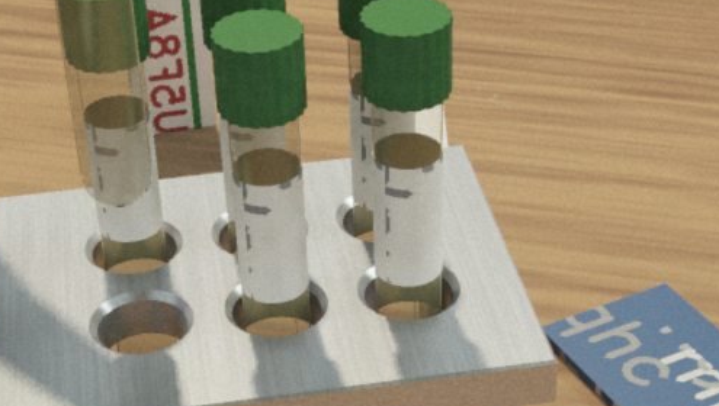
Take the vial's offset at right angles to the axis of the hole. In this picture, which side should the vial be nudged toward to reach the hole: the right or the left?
It should be nudged toward the right.
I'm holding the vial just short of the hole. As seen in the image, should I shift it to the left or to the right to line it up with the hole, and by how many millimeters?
To the right, 1 mm
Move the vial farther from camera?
No
